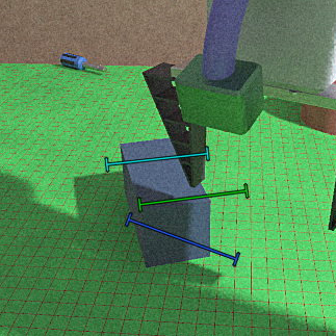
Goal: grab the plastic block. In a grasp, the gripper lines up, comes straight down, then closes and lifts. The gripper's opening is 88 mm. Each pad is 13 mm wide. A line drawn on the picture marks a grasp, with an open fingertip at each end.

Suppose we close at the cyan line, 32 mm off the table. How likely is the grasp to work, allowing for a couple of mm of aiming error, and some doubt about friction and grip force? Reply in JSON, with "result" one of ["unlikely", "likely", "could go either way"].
{"result": "likely"}
